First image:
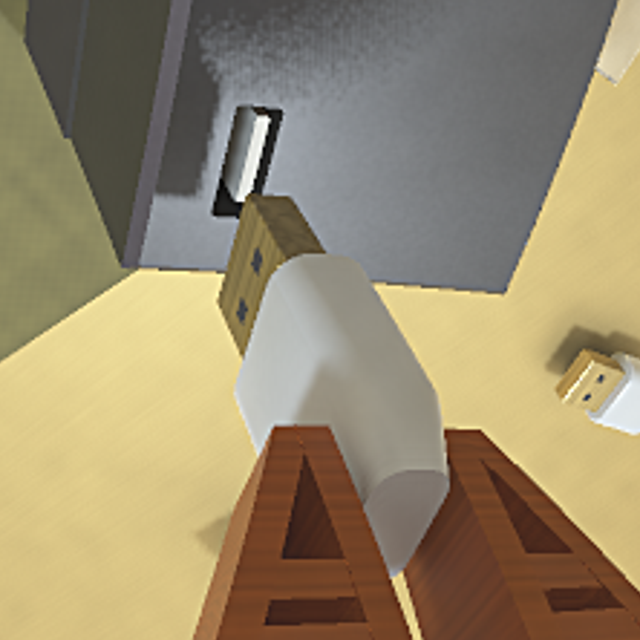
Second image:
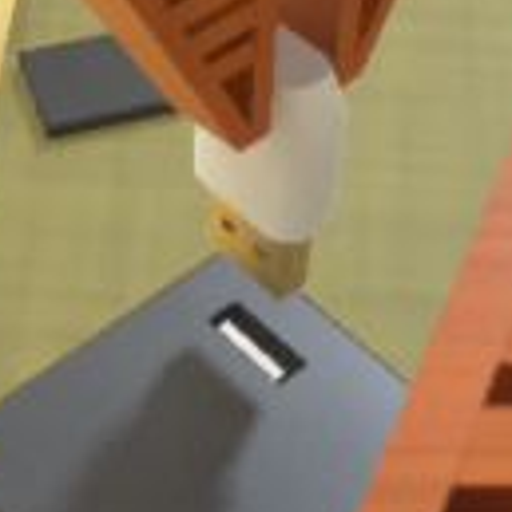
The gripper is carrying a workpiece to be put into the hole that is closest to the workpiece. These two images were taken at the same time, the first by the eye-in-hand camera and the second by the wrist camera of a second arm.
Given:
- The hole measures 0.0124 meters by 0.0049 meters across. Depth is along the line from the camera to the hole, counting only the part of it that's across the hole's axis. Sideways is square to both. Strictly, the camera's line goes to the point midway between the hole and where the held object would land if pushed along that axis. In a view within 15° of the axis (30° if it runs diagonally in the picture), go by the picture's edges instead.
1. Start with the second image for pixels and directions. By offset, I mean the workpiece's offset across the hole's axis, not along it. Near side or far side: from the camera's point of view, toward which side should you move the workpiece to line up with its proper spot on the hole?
Near side
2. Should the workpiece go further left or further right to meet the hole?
right
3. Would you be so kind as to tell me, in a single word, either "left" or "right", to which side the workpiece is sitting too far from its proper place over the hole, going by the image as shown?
left
